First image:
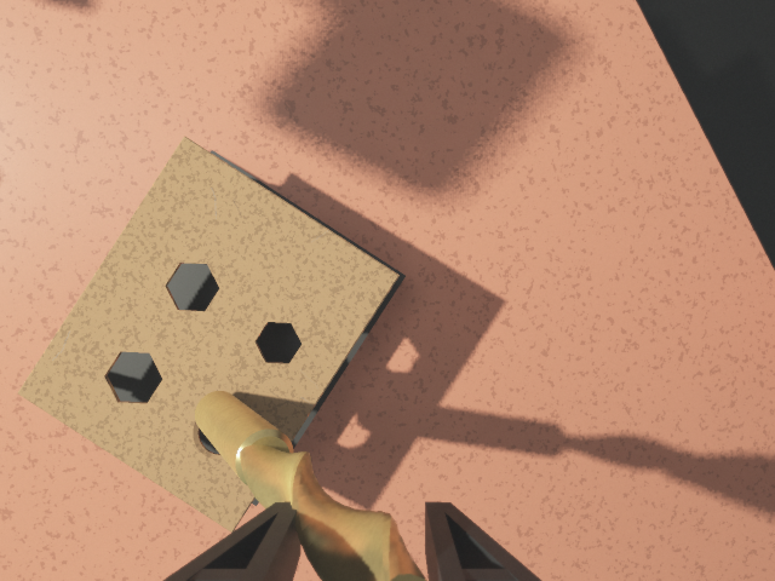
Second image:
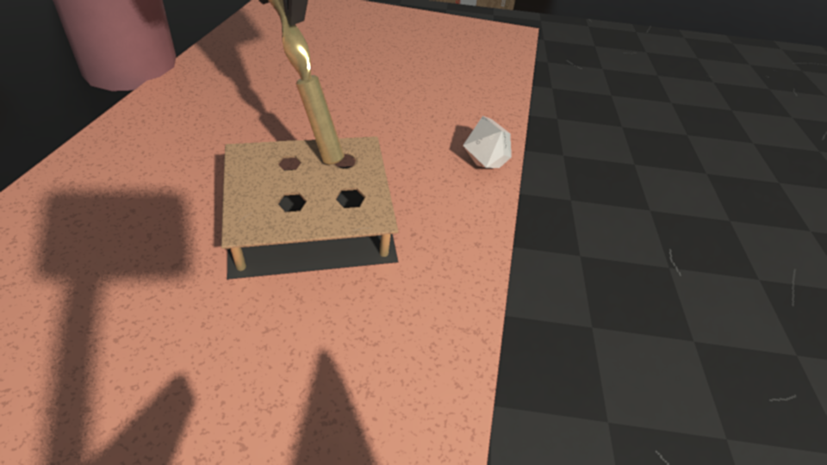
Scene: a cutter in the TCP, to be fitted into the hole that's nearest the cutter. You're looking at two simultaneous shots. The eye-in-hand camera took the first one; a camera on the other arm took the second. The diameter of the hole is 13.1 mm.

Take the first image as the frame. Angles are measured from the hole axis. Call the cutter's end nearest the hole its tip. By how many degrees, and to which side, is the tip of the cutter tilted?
29.5° to the left
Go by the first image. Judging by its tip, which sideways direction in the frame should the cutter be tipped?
Right
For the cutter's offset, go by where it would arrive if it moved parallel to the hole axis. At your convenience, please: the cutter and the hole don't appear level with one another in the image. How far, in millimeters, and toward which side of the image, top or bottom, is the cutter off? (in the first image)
Toward the top, 7.1 mm
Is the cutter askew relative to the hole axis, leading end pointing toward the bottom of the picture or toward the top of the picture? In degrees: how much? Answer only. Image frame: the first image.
up, 0.9°
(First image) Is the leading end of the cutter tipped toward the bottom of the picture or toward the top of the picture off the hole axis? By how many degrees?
up, 0.9°
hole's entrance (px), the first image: (219, 433)
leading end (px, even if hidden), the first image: (216, 411)
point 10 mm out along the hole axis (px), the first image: (208, 443)
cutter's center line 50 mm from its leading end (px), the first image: (269, 462)
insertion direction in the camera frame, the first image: [0.00, 0.00, 1.00]
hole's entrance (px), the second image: (344, 159)
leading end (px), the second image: (334, 160)
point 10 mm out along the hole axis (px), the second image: (344, 147)
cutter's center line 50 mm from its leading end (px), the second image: (305, 75)
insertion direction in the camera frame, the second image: [-0.10, 0.61, 0.78]
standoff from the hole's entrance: 3.5 mm
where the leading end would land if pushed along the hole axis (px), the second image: (334, 164)
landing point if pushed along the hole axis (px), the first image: (220, 409)
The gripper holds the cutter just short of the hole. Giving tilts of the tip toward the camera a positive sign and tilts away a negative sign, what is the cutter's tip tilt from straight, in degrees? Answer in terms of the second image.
+24.4°
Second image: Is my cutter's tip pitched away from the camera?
No.
